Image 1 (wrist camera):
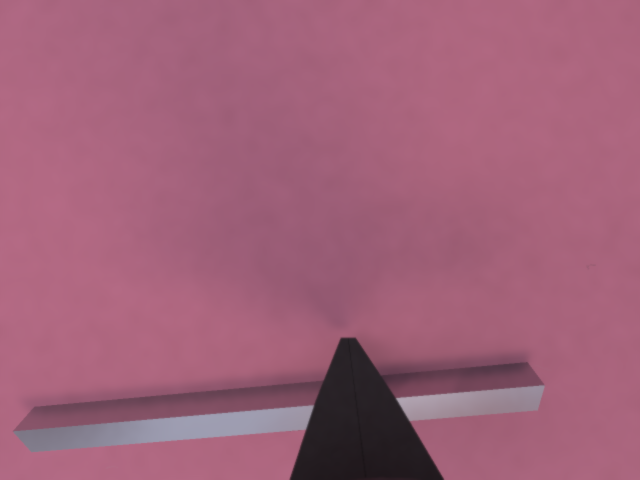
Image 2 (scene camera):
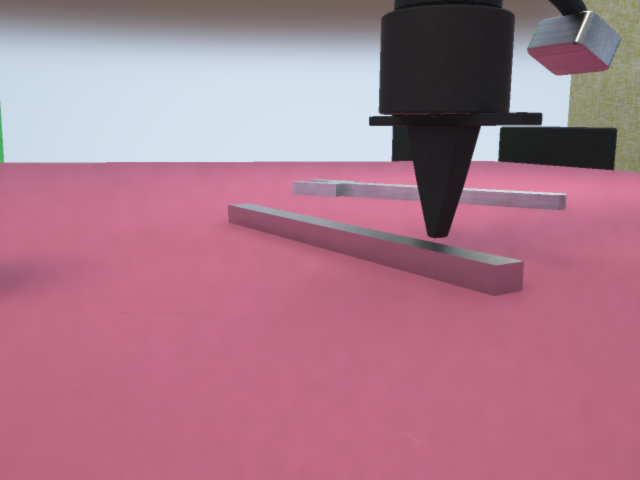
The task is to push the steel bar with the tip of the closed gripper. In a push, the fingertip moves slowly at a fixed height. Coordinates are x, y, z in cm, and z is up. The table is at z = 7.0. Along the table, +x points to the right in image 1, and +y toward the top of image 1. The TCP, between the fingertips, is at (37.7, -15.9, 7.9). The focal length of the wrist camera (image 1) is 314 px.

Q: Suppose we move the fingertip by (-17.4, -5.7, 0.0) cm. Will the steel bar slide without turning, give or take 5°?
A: Yes.

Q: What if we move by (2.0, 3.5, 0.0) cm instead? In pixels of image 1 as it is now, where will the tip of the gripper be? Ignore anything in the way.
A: (403, 278)

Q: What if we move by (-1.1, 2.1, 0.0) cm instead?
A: (321, 306)

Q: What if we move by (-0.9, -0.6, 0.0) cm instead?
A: (326, 354)
